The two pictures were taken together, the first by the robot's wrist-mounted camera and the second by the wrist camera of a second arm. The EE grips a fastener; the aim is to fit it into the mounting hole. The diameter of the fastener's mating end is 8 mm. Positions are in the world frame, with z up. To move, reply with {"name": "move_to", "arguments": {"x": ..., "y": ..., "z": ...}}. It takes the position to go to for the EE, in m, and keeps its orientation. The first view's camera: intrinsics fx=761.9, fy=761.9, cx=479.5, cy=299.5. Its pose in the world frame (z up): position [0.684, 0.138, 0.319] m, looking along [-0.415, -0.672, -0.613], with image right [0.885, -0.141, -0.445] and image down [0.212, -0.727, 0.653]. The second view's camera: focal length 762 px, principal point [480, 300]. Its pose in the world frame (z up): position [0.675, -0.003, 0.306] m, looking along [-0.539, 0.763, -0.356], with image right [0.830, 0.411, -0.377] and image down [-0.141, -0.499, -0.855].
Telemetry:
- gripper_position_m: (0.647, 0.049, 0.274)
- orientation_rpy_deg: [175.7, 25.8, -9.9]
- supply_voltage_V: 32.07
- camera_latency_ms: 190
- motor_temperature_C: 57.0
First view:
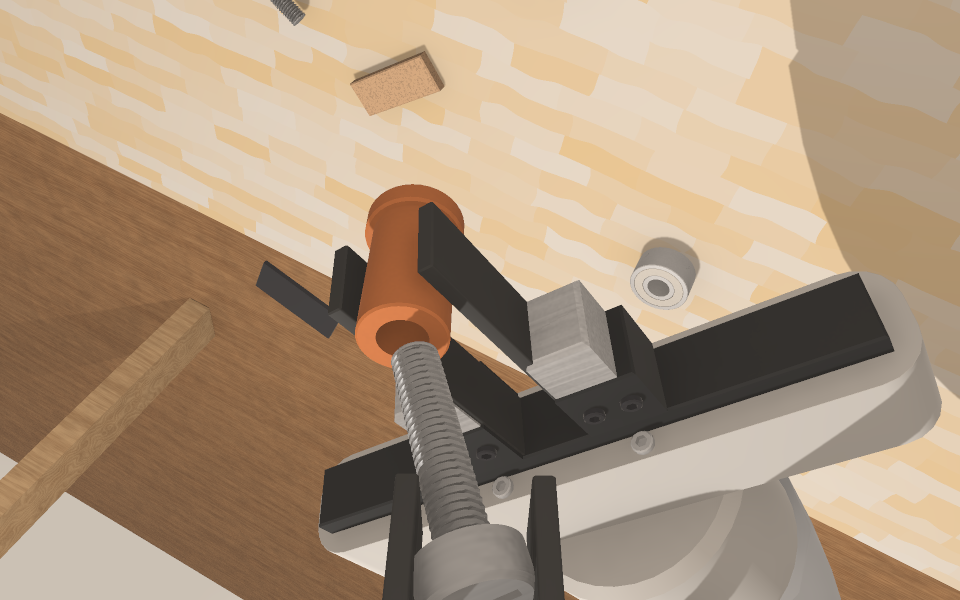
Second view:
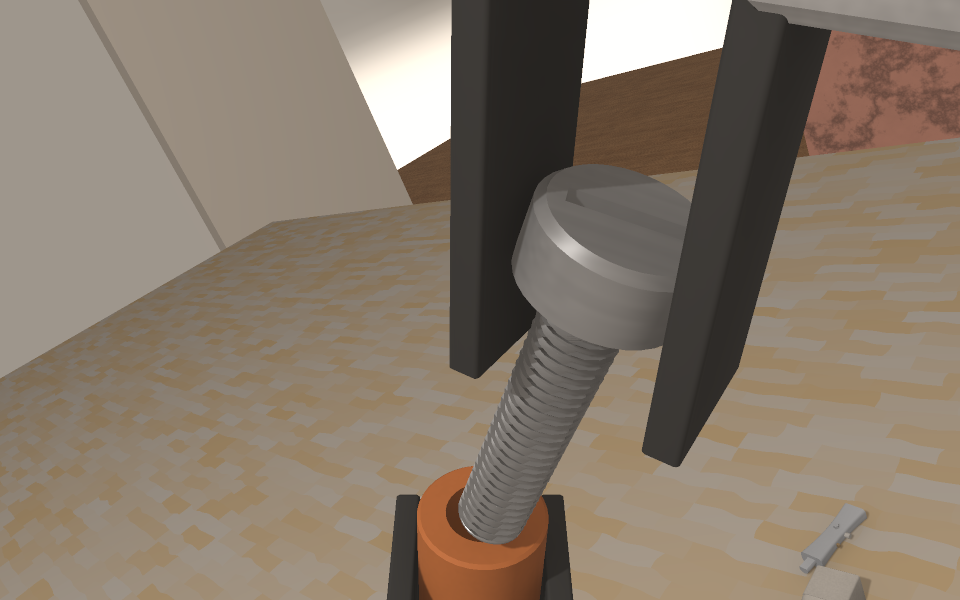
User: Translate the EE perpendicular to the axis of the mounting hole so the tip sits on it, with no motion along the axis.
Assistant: {"name": "move_to", "arguments": {"x": 0.645, "y": 0.051, "z": 0.275}}
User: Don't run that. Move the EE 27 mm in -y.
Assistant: {"name": "move_to", "arguments": {"x": 0.647, "y": 0.022, "z": 0.274}}
